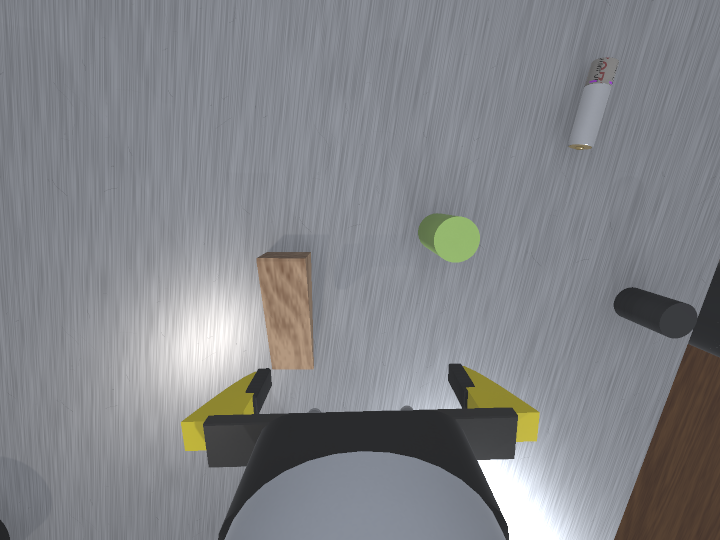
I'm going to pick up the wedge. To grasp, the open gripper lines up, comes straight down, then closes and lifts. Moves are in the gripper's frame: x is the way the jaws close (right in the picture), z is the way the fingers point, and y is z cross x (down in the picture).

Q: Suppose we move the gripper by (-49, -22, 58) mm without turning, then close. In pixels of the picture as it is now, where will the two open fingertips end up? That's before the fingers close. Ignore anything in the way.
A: (217, 305) and (353, 302)

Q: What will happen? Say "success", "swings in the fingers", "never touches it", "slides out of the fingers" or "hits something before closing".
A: success

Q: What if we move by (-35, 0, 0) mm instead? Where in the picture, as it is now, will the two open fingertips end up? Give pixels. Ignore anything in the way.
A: (204, 378) and (381, 374)

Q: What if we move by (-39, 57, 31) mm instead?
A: (230, 433) and (372, 429)

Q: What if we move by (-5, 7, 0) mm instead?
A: (263, 389) and (438, 384)

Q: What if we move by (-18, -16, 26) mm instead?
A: (250, 329) and (407, 325)
